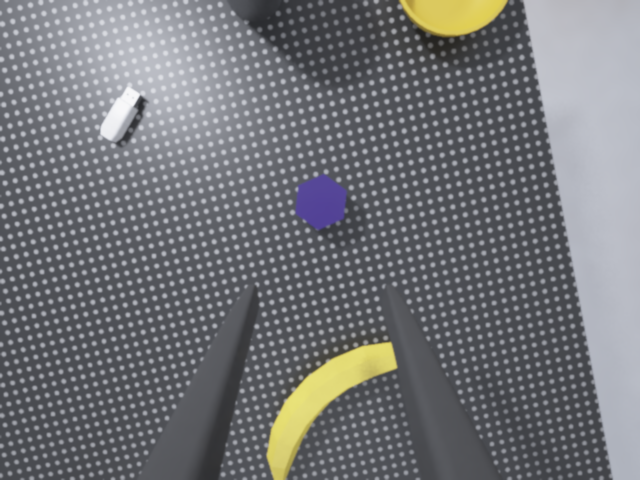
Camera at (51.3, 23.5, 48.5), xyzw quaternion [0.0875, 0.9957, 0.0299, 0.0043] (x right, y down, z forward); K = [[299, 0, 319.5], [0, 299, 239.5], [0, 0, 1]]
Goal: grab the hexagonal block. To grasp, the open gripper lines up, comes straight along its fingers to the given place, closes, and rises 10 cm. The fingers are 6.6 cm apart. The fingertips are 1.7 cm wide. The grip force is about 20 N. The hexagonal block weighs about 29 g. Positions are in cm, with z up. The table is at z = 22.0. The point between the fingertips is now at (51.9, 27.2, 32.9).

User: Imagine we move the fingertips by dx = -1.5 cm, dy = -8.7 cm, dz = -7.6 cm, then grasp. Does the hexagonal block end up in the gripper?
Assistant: No.

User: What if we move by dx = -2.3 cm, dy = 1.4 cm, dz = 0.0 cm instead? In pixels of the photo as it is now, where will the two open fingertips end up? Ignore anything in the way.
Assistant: (305, 312) and (430, 312)

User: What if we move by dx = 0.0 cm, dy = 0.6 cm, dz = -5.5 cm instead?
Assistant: (275, 283) and (368, 284)

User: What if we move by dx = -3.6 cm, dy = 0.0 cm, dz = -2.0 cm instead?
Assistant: (324, 275) and (435, 275)

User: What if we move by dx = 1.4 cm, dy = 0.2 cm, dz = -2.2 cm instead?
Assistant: (244, 292) and (353, 292)

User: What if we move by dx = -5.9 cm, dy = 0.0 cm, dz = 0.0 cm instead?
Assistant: (369, 274) and (494, 275)

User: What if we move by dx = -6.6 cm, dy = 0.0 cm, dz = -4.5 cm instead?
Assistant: (368, 261) and (466, 261)

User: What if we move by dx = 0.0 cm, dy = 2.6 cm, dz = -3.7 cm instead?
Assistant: (277, 318) and (377, 318)
